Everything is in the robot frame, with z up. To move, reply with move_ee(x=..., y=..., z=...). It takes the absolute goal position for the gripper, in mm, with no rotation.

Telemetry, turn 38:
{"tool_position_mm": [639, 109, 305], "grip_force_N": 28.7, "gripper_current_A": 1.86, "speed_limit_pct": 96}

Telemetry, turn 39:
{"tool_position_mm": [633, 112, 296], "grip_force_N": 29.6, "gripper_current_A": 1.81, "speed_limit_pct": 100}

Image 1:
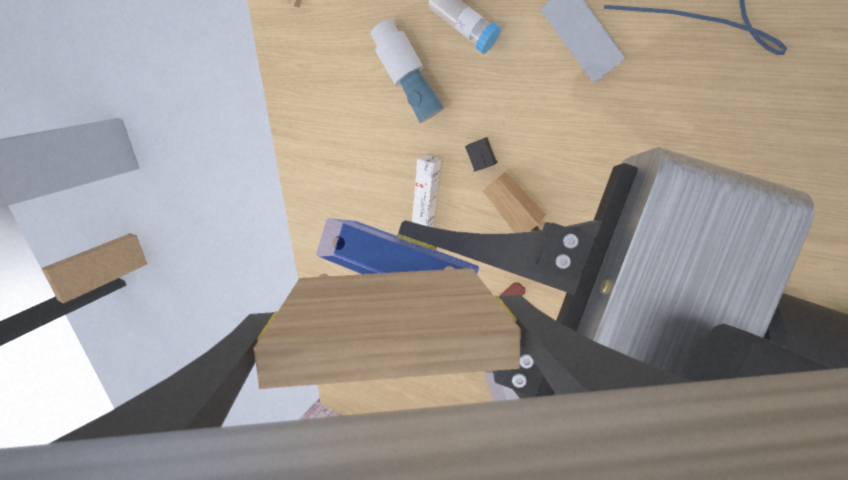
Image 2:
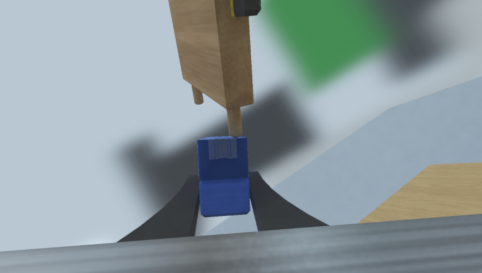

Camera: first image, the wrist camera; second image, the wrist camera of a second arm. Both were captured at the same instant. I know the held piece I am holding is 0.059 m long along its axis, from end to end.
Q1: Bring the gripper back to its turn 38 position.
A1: move_ee(x=639, y=109, z=305)

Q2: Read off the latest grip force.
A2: 29.6 N

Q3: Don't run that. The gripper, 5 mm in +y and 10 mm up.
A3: move_ee(x=633, y=117, z=306)
